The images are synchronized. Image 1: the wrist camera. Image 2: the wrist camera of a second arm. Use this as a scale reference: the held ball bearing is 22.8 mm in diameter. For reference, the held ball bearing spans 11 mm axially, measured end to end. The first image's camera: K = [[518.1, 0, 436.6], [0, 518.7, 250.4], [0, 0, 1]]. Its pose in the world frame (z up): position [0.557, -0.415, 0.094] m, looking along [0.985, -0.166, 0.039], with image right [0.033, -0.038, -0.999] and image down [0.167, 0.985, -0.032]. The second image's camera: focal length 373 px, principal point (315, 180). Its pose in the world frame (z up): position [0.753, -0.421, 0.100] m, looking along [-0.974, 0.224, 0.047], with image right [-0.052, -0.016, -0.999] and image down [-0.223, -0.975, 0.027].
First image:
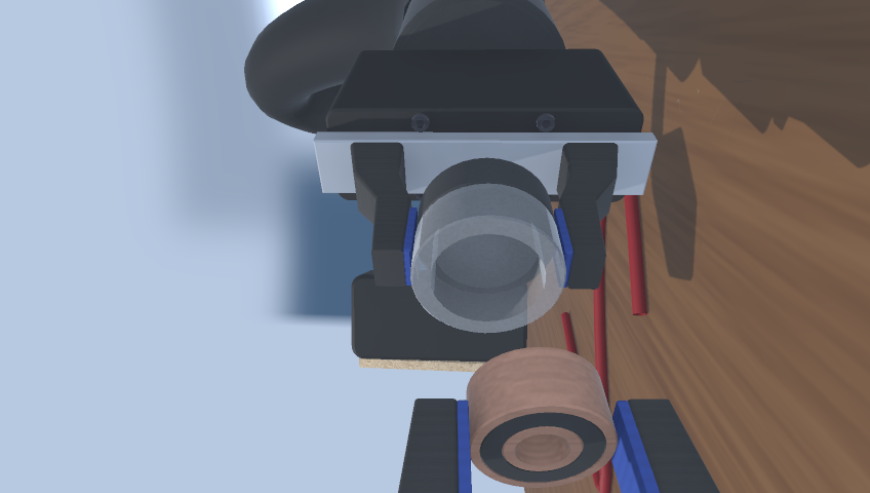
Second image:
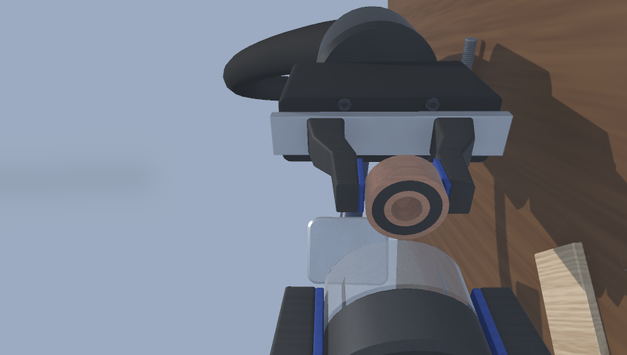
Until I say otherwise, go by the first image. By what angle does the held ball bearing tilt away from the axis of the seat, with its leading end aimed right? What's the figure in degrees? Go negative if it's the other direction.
-2

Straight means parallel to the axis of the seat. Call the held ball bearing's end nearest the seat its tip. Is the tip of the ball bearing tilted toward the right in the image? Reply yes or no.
no

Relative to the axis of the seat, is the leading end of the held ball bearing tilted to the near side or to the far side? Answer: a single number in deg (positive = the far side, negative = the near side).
0

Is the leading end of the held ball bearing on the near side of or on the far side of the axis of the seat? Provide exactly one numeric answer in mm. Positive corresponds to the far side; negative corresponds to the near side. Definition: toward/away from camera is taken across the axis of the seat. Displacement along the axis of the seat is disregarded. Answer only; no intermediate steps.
+4.9

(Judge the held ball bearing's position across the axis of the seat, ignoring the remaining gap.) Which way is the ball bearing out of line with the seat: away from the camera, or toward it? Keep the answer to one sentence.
It is out of line away from the camera.

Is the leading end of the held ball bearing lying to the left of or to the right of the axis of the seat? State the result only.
right

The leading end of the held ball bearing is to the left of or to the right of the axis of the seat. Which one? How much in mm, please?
right, 6.5 mm
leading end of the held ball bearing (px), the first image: (533, 392)
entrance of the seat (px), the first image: (487, 280)
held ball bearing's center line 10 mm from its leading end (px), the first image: (541, 445)
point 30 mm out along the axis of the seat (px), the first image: (494, 406)
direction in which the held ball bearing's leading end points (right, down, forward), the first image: [0.01, -0.61, 0.79]
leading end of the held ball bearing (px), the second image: (406, 209)
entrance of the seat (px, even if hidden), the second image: (391, 288)
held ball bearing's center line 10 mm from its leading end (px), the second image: (402, 188)
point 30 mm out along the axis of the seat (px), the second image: (377, 207)
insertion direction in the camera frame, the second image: [-0.03, 0.57, -0.82]
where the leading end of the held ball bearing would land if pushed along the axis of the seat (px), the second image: (425, 276)
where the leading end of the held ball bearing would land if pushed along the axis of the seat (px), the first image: (521, 296)
